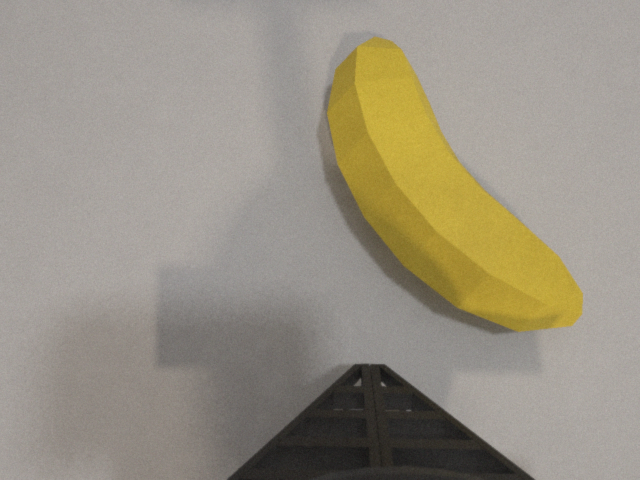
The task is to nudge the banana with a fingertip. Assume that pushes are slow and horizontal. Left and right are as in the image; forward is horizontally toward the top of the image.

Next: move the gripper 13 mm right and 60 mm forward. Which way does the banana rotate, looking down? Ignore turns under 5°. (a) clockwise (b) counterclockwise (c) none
a
